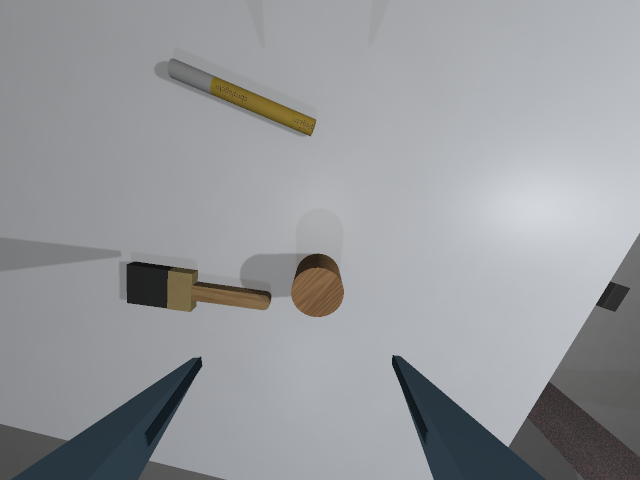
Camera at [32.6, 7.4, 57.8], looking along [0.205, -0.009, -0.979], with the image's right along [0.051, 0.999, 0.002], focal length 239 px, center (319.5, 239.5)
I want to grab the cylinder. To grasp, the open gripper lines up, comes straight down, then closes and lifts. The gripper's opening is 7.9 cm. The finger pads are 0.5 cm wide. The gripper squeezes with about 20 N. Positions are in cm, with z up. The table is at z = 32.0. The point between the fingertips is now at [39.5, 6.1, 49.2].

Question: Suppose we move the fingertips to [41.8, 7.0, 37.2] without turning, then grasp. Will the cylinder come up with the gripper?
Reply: No
